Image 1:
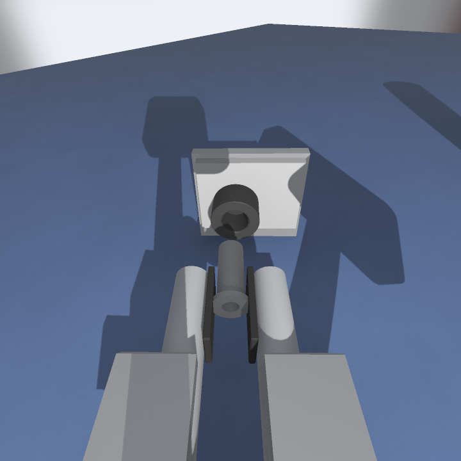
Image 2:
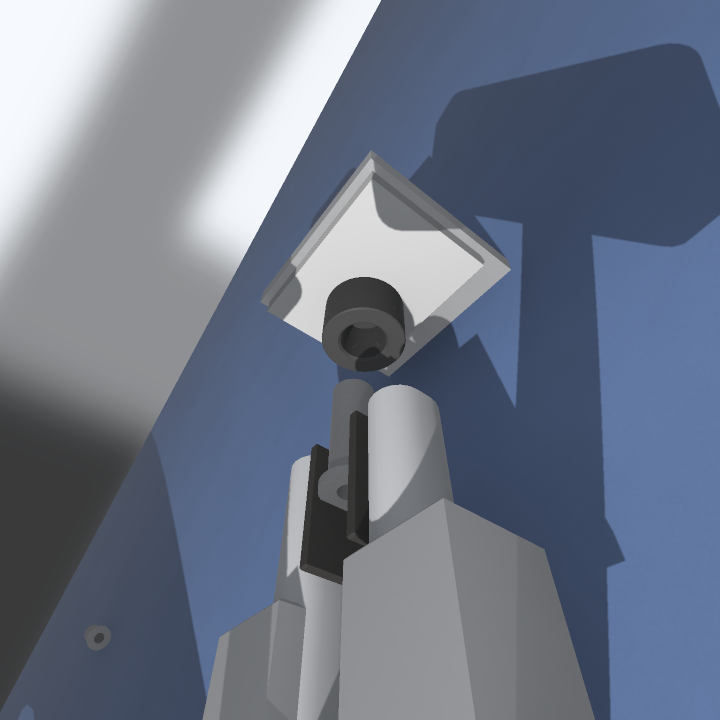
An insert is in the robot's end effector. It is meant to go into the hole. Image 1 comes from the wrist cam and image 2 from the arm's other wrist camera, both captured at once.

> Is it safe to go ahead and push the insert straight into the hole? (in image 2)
Not yet. Shift the insert 2.3 mm right. Then slide it straight in.
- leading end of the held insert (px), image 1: (230, 248)
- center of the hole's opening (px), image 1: (234, 222)
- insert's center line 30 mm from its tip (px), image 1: (230, 305)
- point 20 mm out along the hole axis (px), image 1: (233, 249)
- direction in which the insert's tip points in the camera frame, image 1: [0.00, -0.65, 0.76]
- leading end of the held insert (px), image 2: (353, 393)
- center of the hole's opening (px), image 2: (363, 342)
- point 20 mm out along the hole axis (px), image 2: (362, 390)
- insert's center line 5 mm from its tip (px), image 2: (353, 407)
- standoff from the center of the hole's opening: 21.6 mm
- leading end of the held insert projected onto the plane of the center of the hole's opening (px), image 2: (355, 341)
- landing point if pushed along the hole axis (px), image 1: (232, 219)
